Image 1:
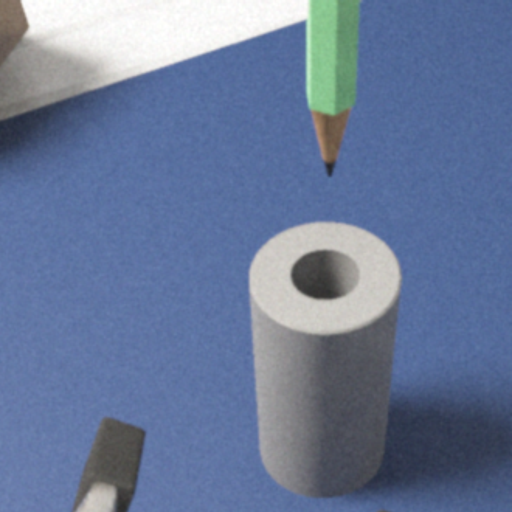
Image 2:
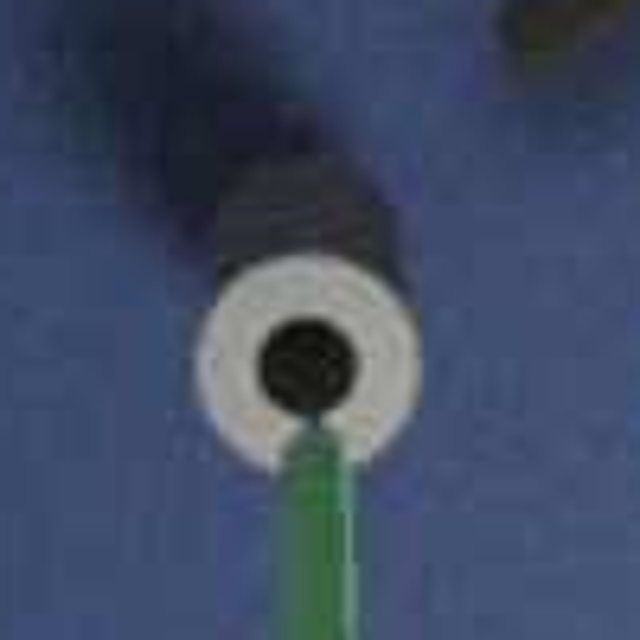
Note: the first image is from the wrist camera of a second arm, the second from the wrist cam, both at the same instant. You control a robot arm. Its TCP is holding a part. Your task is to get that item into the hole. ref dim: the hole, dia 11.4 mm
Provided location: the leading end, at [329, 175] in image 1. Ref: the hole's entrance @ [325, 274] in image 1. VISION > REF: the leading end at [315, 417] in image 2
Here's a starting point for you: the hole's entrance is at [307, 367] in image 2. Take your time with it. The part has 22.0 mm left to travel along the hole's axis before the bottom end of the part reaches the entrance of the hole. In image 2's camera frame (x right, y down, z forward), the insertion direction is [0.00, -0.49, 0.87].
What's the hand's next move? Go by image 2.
It's lined up and straight, so slide it straight in.
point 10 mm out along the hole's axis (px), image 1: [326, 229]
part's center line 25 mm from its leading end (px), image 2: [315, 497]
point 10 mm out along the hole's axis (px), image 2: [306, 394]
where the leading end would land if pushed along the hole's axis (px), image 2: [315, 357]
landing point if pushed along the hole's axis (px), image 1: [327, 281]
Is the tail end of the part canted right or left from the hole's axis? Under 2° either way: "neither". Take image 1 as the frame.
neither
